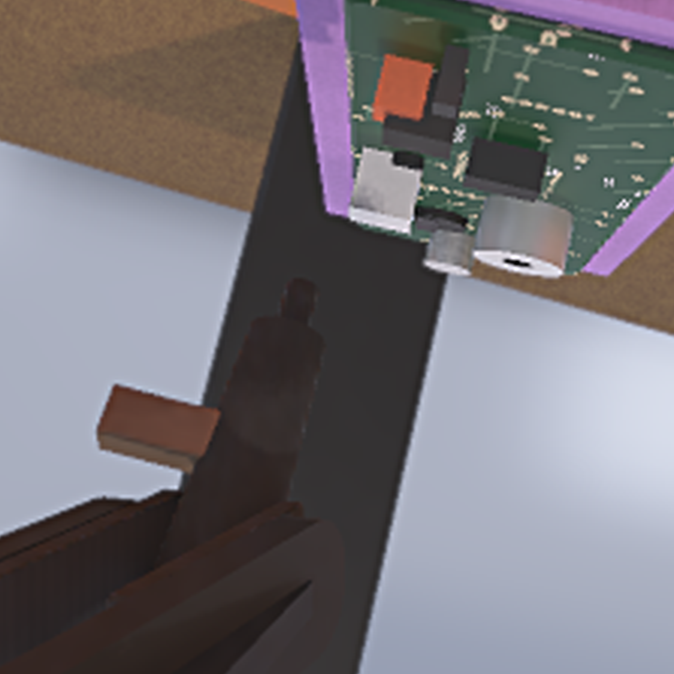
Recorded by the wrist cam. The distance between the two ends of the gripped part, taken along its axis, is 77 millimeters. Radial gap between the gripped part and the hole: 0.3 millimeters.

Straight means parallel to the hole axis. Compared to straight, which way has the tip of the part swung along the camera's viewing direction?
Away from the camera
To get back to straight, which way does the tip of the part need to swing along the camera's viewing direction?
Toward the camera
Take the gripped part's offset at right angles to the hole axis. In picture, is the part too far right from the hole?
No
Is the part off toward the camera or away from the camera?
toward the camera
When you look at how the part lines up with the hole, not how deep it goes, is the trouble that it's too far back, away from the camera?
No
